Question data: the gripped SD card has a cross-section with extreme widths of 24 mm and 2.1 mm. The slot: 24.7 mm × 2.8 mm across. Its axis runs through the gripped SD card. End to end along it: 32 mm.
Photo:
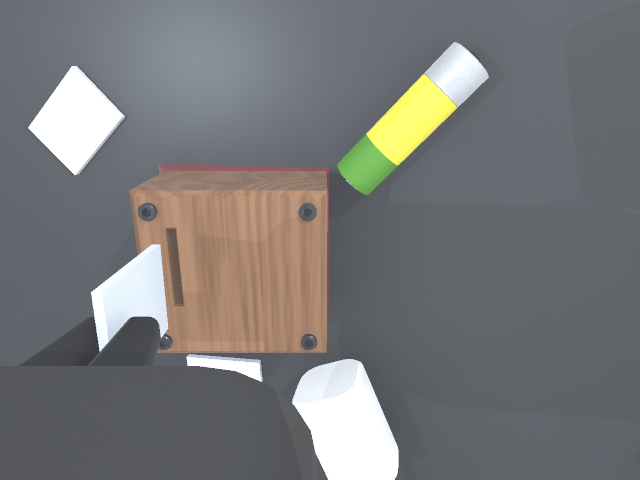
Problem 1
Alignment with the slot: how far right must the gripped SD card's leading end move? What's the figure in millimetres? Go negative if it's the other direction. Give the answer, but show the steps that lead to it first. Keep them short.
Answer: Leading end at (160, 287), slot at (174, 269)
Gap along the axis ≈ 12.0 mm
Pushed straight in, it lands at (174, 269)
Its miss has a component of 0.0 px right
Scale that way ≈ 3.42 px/mm
Offset = 0.0 / 3.42 = 0.0 mm
=> 0.0
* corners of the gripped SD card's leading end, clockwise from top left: (152, 244), (160, 244), (168, 327), (160, 327)
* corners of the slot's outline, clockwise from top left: (165, 228), (175, 228), (183, 307), (174, 307)
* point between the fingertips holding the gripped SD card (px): (124, 329)
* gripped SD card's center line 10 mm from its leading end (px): (146, 302)
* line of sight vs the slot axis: 29 degrees
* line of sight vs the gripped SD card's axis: 30 degrees
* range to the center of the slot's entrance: 13.8 cm
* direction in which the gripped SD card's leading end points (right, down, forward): [0.01, -0.26, 0.97]
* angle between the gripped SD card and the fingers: 4 degrees
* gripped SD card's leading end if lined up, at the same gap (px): (160, 286)
